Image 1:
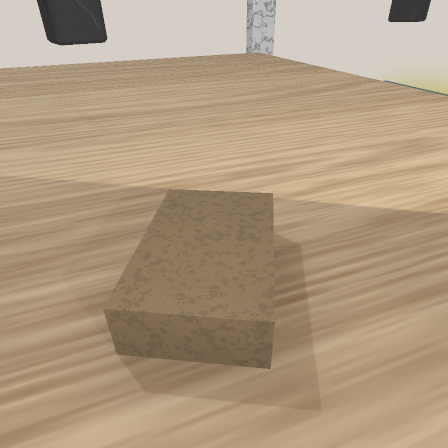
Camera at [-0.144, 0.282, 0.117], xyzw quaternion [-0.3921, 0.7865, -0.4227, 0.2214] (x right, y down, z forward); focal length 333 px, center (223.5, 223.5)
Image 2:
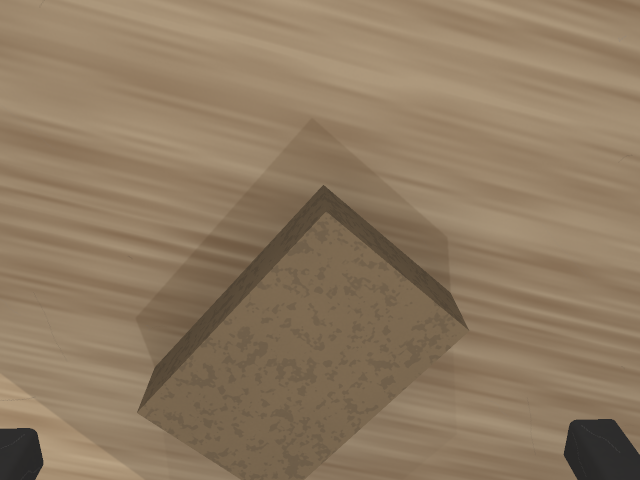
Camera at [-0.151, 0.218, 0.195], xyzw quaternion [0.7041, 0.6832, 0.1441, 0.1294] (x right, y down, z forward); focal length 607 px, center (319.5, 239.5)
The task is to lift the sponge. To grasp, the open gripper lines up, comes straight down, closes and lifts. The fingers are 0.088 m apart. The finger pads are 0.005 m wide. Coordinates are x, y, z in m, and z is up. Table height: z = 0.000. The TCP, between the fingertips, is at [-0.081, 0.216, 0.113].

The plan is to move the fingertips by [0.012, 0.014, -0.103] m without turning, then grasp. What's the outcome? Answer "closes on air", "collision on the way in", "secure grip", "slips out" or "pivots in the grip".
slips out

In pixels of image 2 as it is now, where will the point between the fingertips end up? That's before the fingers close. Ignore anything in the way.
[347, 257]

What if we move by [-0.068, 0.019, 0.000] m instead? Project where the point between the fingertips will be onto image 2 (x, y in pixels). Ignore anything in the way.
[440, 5]

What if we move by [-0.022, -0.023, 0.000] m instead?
[151, 334]

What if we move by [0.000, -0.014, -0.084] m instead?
[257, 248]

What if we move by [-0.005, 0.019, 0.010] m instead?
[430, 457]

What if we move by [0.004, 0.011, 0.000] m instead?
[369, 458]

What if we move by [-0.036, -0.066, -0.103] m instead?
[81, 120]
